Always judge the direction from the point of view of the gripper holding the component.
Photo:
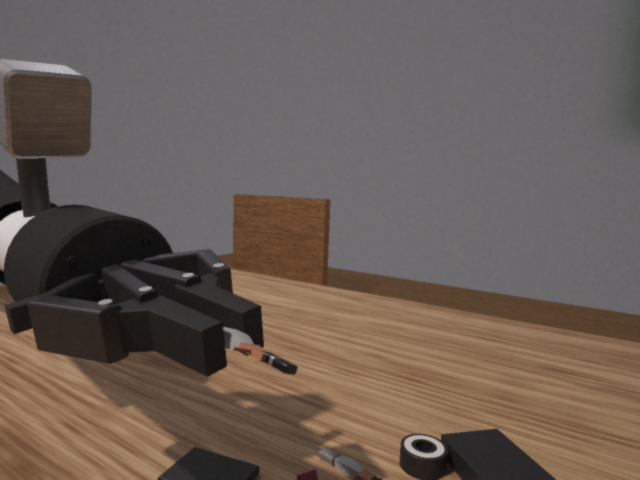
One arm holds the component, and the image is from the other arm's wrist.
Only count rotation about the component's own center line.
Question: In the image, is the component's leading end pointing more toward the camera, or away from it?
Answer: Toward

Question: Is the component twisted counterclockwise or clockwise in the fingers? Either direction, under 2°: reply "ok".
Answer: Counterclockwise
